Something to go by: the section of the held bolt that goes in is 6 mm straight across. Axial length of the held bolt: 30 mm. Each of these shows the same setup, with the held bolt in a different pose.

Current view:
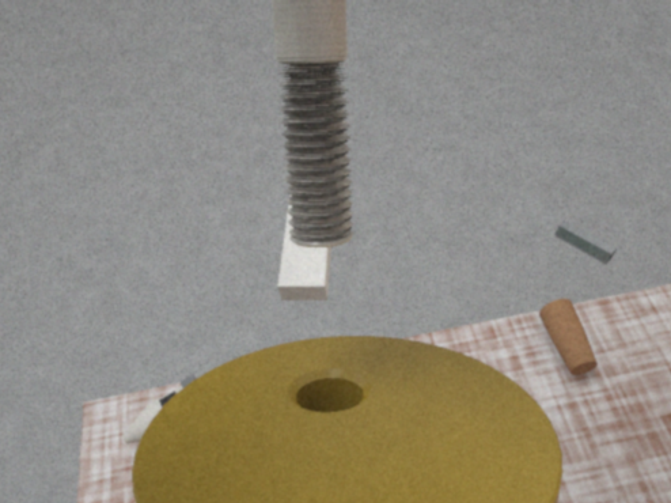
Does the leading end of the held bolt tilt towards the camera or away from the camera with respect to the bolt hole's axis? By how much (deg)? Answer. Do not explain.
0°

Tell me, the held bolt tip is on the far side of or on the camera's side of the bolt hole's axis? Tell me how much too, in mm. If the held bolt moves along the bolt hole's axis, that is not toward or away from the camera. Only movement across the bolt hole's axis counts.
0.0 mm

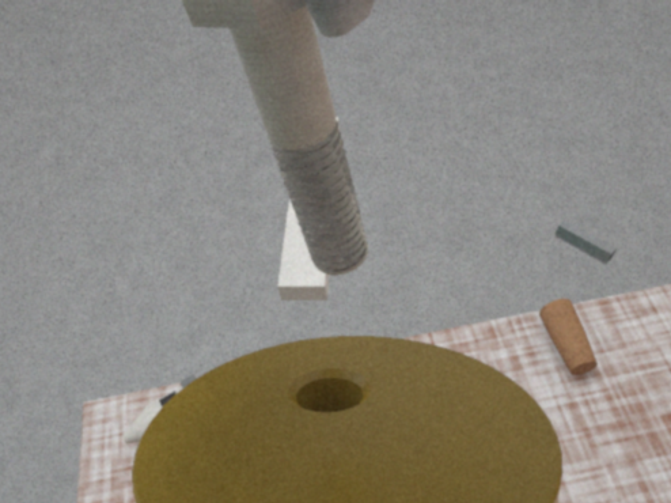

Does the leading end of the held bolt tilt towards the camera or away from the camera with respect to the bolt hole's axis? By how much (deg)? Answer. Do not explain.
26° away

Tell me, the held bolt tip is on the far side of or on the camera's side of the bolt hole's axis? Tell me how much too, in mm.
4.4 mm to the far side

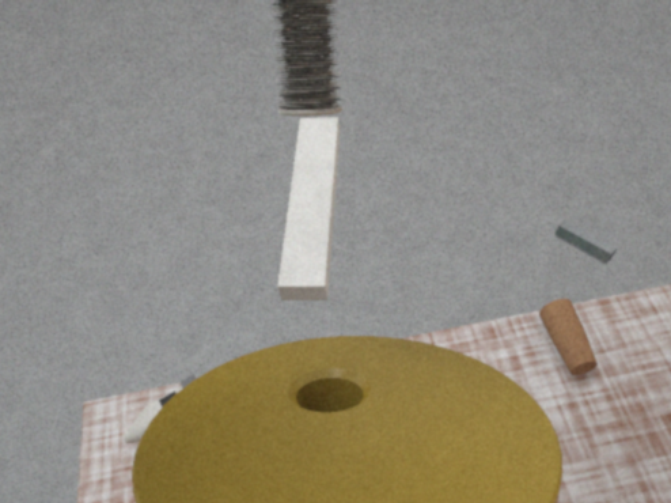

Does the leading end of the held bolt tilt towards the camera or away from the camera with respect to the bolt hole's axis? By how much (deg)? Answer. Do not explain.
0°

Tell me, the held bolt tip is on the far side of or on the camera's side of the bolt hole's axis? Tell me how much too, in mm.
3.9 mm to the far side

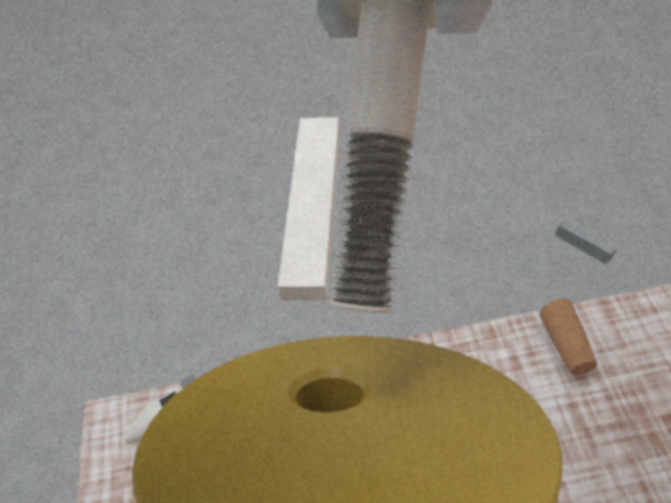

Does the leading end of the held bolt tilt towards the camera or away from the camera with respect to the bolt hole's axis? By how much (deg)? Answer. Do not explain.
17° towards

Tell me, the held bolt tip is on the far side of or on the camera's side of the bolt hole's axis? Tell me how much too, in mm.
3.5 mm to the camera's side

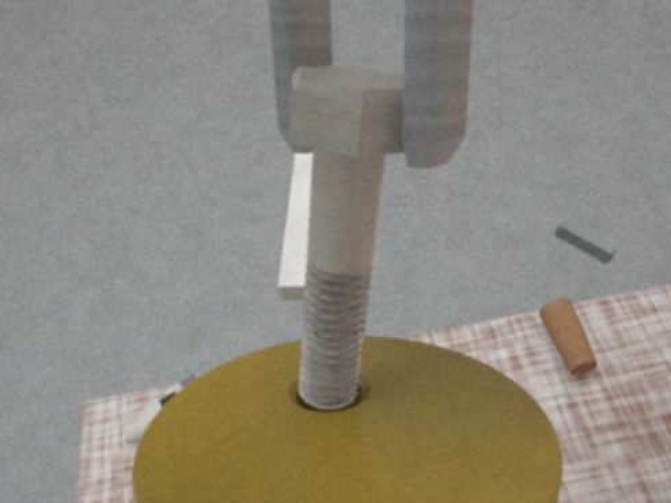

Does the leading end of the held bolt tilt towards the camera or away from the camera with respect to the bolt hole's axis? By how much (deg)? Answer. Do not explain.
8° away

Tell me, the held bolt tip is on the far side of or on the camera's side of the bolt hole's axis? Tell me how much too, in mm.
1.5 mm to the camera's side

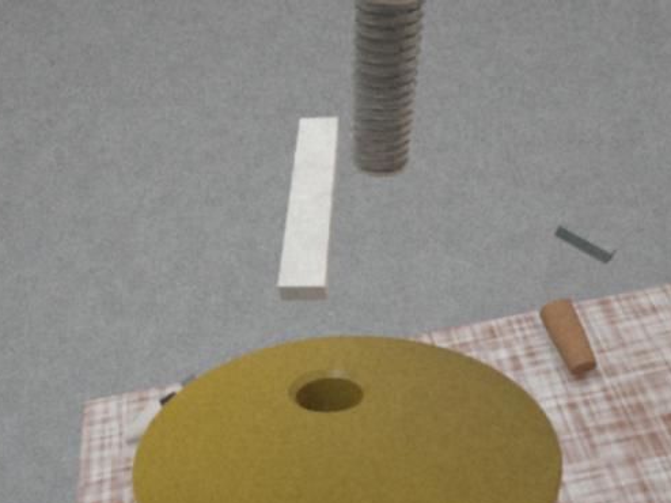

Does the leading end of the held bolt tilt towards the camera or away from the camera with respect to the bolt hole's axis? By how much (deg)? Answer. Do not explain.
19° away

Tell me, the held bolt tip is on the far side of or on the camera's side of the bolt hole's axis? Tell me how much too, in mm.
6.4 mm to the far side

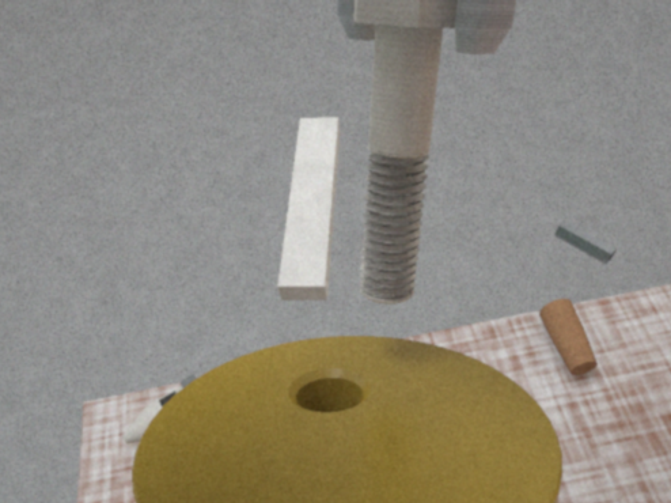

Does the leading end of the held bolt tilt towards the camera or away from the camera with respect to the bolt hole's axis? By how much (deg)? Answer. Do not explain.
4° away

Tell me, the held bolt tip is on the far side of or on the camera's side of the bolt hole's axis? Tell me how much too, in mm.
5.9 mm to the far side
